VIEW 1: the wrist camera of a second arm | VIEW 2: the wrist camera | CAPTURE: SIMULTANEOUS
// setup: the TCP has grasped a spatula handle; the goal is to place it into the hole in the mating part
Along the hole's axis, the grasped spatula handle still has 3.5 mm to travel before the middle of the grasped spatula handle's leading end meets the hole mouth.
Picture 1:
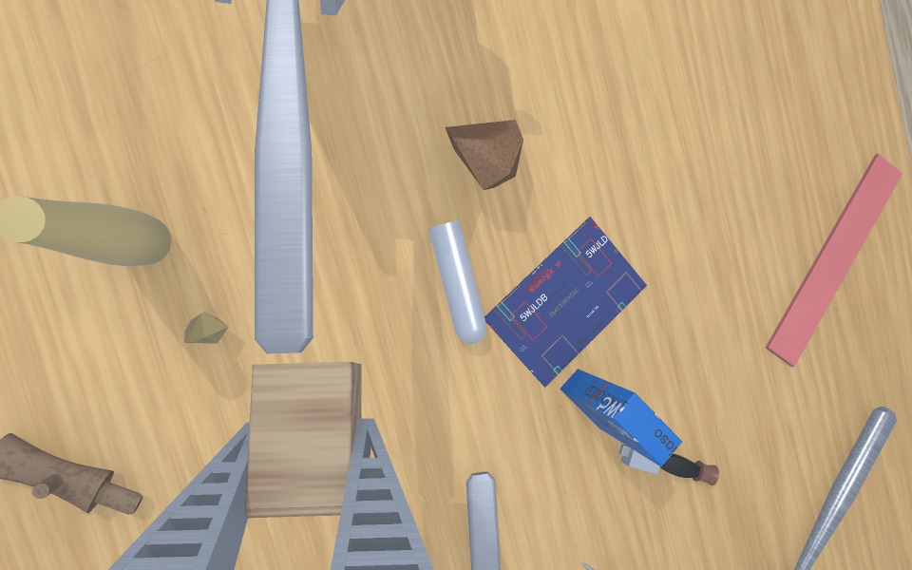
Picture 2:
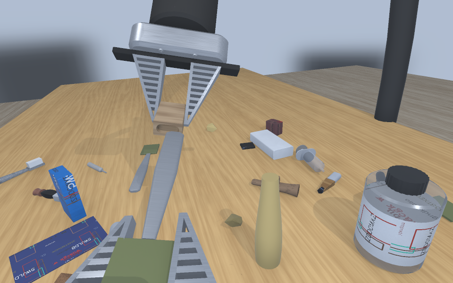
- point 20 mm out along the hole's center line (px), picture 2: (164, 142)

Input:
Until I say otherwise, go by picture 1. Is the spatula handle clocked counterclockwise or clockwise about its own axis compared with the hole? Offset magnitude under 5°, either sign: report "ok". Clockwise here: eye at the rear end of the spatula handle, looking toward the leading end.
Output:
ok
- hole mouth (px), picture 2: (167, 129)
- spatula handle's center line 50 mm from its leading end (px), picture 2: (167, 164)

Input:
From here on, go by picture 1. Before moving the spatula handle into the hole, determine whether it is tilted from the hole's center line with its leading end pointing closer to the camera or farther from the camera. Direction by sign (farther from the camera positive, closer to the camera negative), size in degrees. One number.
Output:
7

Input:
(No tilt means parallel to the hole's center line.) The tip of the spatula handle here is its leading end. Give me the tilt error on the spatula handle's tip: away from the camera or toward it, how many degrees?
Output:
Away from the camera, 7°
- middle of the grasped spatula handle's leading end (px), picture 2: (175, 133)
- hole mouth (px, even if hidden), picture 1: (309, 364)

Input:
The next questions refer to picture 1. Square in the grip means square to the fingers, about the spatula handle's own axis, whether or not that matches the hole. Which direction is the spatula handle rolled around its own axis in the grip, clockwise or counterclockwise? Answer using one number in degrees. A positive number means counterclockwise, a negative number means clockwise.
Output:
-12
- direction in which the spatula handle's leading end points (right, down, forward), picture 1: [0.03, 1.00, -0.08]
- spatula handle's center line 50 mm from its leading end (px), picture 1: (283, 180)

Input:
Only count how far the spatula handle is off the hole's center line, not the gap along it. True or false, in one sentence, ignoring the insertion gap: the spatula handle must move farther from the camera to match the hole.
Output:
False, it must not move farther from the camera.

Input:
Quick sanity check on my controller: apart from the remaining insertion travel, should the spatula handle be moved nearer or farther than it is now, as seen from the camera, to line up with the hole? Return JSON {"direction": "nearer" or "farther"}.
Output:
{"direction": "nearer"}
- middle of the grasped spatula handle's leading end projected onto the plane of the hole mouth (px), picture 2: (175, 131)
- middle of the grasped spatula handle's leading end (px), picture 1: (284, 353)
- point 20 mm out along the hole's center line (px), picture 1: (311, 294)

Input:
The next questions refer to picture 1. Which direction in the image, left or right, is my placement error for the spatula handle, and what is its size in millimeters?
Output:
Left, 7.0 mm

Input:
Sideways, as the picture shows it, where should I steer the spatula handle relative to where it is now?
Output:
Further right
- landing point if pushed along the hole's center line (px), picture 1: (283, 365)
